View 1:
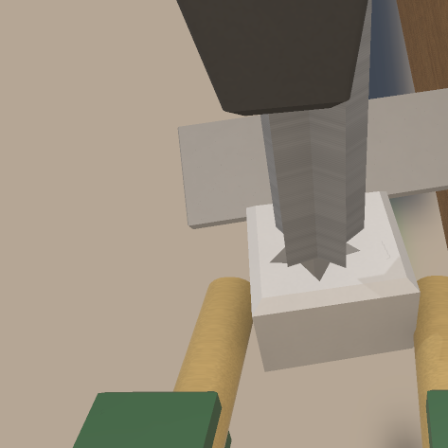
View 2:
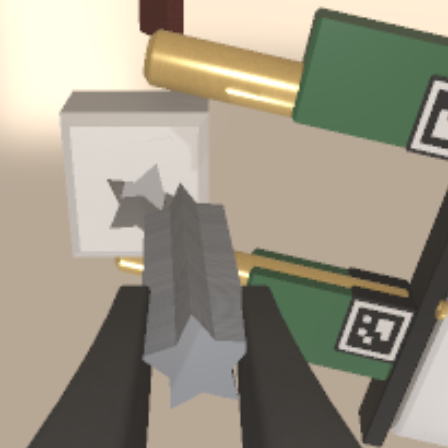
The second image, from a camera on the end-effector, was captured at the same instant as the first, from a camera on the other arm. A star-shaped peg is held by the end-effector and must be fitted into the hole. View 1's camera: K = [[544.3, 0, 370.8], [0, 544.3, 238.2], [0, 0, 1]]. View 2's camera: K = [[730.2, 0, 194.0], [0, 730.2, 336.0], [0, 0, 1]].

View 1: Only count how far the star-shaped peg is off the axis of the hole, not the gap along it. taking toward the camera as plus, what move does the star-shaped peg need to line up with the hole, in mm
-9.6 mm
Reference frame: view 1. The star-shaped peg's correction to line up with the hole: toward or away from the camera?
Away
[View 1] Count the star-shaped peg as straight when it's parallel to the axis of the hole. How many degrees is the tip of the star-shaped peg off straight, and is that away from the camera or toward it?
3°, away from the camera
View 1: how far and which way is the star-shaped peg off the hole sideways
1.2 mm right
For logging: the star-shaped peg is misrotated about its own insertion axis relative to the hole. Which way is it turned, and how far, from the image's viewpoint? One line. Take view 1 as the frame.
counterclockwise 25 degrees
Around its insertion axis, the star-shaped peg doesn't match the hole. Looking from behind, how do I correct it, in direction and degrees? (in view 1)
Clockwise by 25°
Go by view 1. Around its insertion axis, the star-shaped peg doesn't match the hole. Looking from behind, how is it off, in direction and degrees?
Counter-clockwise by 25°
